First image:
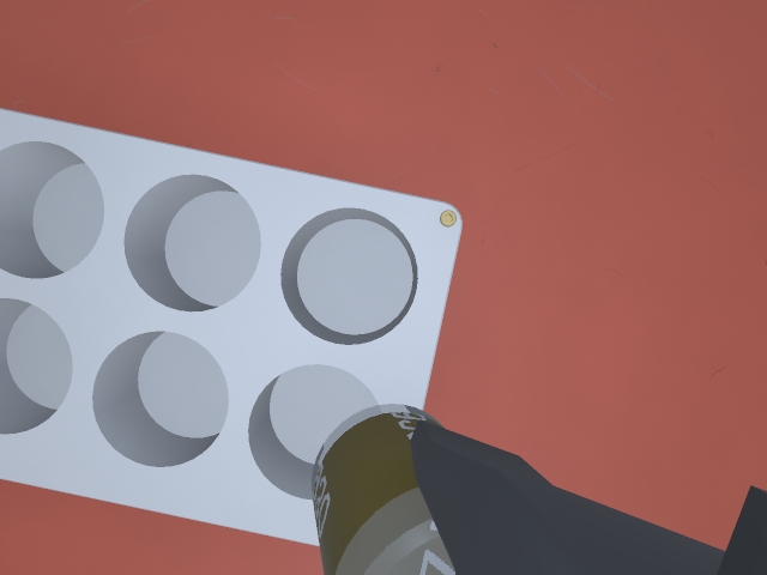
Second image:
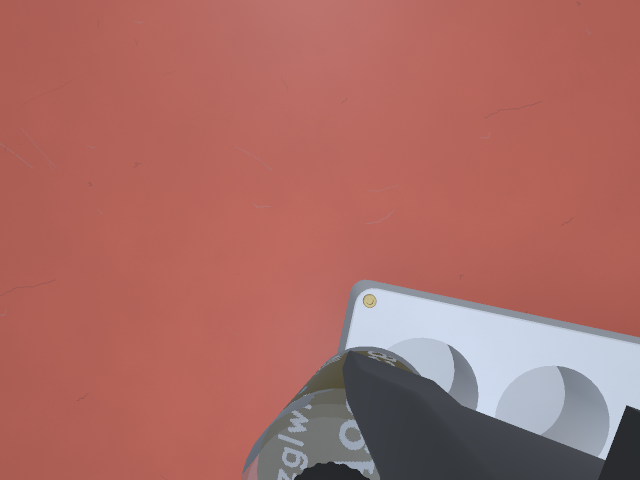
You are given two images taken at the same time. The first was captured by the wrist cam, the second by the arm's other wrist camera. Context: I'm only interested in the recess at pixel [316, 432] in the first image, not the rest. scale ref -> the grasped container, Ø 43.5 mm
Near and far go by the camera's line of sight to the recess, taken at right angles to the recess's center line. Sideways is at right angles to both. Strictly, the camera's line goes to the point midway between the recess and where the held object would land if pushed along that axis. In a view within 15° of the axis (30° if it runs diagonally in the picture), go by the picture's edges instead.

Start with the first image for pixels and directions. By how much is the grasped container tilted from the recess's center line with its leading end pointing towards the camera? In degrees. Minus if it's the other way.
+0.7

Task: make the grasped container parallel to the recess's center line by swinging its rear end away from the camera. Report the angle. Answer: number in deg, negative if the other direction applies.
-0.7

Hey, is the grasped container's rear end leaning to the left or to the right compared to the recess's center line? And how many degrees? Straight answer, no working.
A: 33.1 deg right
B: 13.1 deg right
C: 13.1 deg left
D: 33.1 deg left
B

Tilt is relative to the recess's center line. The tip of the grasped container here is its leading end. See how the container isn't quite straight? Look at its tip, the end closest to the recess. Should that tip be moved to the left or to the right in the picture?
Right

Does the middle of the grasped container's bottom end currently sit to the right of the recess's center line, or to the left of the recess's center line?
right

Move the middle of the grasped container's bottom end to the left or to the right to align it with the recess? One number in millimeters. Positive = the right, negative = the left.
-24.2
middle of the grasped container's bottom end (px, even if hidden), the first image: [386, 474]
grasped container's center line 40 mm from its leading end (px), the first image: [427, 558]
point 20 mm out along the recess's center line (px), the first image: [307, 452]
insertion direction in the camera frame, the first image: [0.00, -0.02, 1.00]
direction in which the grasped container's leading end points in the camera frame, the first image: [-0.21, -0.07, 0.97]
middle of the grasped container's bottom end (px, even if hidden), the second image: [369, 407]
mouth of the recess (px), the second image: [421, 394]
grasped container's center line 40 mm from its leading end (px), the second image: [352, 463]
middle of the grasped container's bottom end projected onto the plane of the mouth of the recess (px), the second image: [363, 382]
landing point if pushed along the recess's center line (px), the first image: [385, 446]
